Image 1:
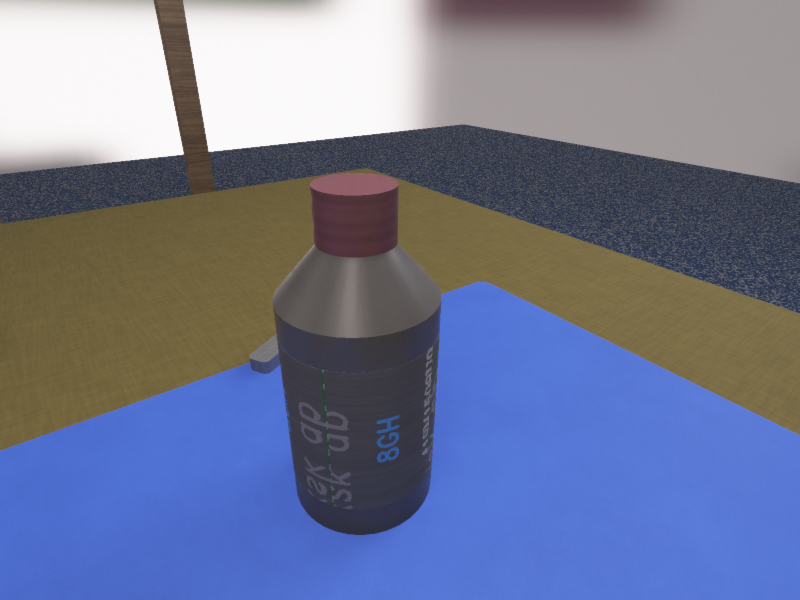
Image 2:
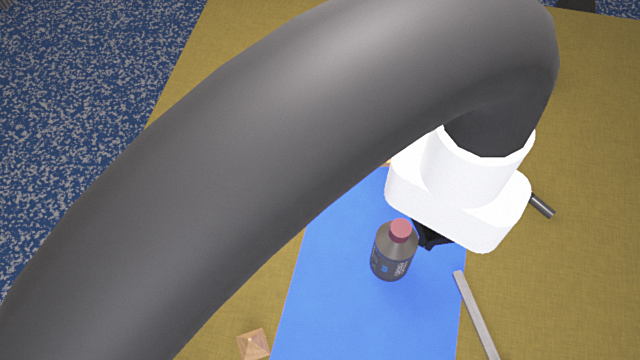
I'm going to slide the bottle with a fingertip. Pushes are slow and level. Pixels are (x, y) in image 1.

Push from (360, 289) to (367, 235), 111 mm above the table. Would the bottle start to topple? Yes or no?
Yes
